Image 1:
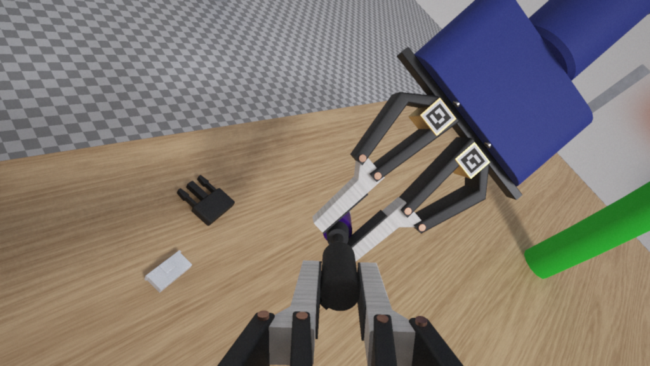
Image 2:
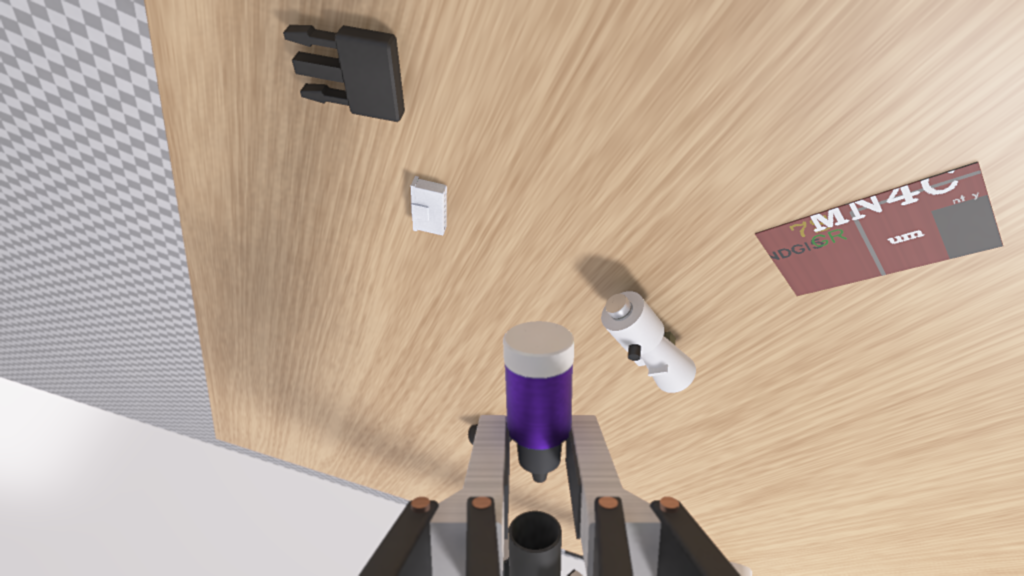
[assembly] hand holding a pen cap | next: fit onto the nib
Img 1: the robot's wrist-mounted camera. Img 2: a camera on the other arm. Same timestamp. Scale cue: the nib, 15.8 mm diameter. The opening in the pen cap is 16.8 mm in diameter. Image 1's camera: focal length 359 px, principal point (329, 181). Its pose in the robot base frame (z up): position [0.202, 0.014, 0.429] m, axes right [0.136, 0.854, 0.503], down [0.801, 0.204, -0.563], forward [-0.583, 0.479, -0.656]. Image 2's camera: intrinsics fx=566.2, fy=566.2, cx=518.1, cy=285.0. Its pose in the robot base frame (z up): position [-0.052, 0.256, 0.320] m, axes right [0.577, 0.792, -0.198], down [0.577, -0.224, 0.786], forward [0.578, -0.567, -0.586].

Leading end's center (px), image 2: (535, 530)
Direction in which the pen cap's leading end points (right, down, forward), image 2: [-0.02, -0.92, -0.39]
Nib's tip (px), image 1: (337, 244)
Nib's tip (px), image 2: (539, 478)
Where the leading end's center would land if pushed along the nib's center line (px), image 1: (338, 240)
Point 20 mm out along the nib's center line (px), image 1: (338, 259)

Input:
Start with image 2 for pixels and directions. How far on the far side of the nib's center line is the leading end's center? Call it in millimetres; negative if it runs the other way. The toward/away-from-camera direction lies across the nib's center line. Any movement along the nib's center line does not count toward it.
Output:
-1.9

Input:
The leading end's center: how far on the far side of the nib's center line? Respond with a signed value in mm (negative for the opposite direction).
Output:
-1.9
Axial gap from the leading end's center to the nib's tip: 22.0 mm
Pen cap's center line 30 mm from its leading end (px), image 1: (339, 284)
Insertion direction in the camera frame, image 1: [0.01, -0.27, 0.96]
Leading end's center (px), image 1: (338, 256)
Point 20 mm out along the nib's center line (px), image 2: (540, 522)
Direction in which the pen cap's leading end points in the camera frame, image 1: [0.01, -0.25, 0.97]
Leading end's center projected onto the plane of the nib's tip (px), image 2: (534, 482)
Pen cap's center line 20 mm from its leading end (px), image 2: (535, 571)

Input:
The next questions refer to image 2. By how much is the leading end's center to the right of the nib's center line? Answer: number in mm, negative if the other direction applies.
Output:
-1.8
